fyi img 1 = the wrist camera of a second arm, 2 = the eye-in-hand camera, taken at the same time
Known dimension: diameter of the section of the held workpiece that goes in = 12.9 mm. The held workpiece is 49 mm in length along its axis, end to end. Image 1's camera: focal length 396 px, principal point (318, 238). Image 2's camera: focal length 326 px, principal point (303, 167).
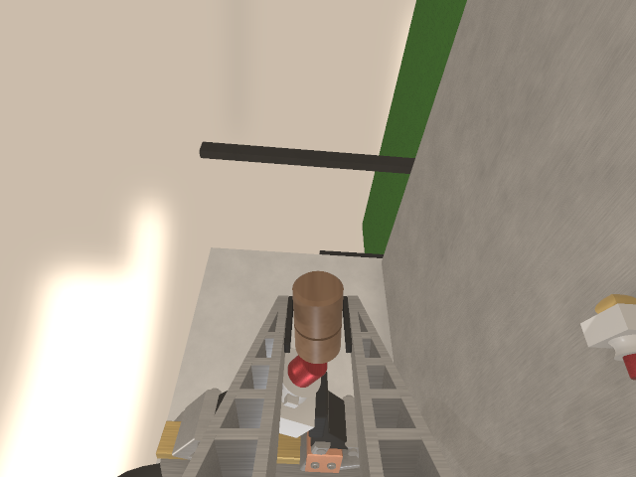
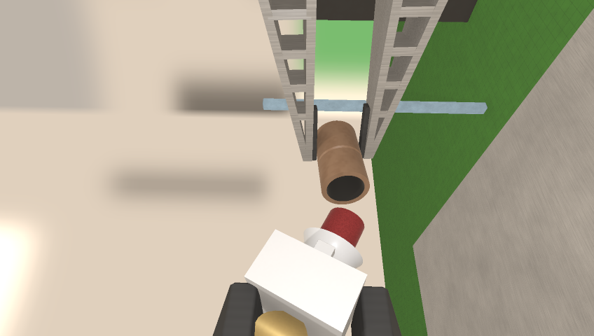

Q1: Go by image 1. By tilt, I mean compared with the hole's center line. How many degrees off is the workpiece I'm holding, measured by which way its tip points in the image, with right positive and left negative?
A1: 32°
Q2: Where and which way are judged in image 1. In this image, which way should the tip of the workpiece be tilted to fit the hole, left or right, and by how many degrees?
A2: Left, 32 degrees
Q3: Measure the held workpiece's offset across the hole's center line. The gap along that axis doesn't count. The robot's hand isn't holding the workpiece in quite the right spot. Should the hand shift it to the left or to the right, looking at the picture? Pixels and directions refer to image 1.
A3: It should shift it to the right.
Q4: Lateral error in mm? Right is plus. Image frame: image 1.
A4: -1 mm
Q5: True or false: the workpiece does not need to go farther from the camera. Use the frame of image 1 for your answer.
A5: True
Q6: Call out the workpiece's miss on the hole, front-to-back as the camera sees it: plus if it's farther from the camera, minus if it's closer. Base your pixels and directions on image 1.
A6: +2 mm
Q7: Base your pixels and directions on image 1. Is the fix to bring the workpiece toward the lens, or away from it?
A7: Toward the lens, 2 mm.
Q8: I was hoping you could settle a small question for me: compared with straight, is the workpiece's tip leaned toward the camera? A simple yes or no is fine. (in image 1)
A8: Yes
